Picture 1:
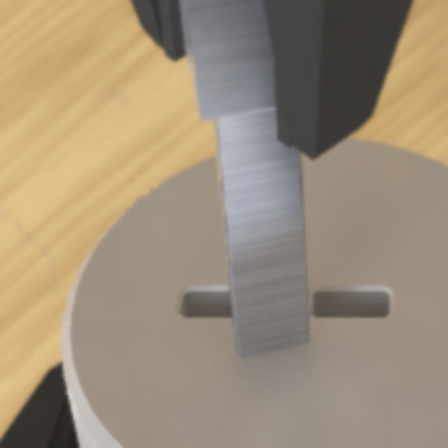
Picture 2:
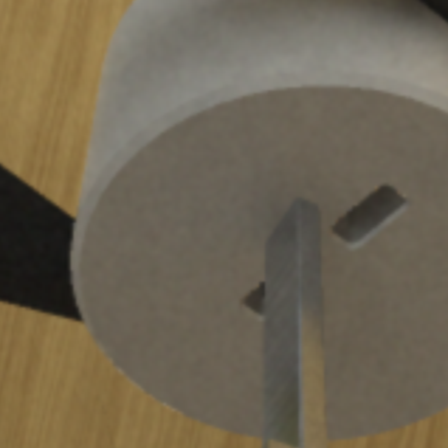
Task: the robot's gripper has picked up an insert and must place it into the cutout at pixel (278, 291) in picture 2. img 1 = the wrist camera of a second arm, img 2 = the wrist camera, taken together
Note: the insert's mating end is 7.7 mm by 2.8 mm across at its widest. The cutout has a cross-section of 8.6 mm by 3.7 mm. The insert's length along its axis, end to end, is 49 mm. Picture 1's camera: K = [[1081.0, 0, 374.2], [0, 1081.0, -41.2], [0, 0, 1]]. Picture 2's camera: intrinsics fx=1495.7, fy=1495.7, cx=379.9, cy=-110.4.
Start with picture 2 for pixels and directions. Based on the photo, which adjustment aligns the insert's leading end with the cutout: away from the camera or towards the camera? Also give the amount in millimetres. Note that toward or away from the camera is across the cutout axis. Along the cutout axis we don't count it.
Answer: Away, 9.7 mm
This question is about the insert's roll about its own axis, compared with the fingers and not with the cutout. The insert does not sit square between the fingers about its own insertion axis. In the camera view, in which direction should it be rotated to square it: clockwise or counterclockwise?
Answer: Counterclockwise
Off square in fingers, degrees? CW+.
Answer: +30.2°
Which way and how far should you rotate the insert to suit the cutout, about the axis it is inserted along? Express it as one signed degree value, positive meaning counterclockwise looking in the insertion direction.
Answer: -15.3°
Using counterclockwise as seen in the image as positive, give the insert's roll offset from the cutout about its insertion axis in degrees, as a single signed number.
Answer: 15.3
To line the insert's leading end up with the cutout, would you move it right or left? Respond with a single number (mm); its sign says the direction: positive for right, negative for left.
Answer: -1.5
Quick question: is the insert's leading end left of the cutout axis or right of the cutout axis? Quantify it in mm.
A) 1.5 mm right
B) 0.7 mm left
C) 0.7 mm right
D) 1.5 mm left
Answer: A
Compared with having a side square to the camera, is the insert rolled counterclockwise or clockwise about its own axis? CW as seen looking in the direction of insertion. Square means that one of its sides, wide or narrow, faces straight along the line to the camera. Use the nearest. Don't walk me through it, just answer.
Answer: Clockwise
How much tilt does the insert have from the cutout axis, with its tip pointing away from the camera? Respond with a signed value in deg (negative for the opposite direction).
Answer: 0.0
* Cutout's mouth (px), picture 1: (350, 301)
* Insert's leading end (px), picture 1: (272, 342)
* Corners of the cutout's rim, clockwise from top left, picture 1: (312, 288), (389, 288), (390, 314), (310, 314)
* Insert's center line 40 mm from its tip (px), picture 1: (249, 24)
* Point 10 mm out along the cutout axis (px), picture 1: (349, 234)
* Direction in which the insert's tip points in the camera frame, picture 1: [0.00, 0.86, 0.51]
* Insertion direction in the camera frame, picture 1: [0.00, 0.86, 0.51]
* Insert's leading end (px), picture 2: (291, 224)
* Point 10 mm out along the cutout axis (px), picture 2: (278, 359)
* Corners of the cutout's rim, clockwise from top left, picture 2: (239, 304), (292, 260), (317, 277), (264, 320)
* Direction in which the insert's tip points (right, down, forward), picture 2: [-0.06, -0.48, 0.87]
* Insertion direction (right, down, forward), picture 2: [-0.06, -0.48, 0.87]
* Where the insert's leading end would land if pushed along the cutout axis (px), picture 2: (291, 223)
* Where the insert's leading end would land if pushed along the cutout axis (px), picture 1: (272, 343)
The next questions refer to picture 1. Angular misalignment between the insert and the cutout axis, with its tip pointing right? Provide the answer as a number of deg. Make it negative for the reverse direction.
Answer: 0.0
